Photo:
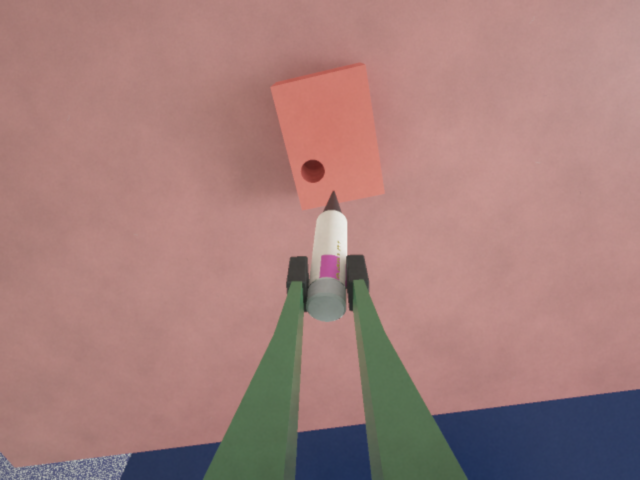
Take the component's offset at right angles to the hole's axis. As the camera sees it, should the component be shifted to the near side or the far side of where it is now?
the near side

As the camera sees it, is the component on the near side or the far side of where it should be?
the far side

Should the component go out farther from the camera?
No

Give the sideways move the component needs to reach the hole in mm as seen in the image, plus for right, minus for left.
-13.1 mm

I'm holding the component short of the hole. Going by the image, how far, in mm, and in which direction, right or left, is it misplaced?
13.1 mm, right

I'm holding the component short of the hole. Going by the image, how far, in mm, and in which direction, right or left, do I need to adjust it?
13.1 mm, left

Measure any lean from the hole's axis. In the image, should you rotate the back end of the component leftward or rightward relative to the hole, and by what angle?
Rightward, 3°

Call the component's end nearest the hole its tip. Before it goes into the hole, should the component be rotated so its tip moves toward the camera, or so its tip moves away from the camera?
It should be rotated so its tip moves away from the camera.

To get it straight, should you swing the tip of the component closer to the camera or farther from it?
farther

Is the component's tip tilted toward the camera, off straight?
Yes.
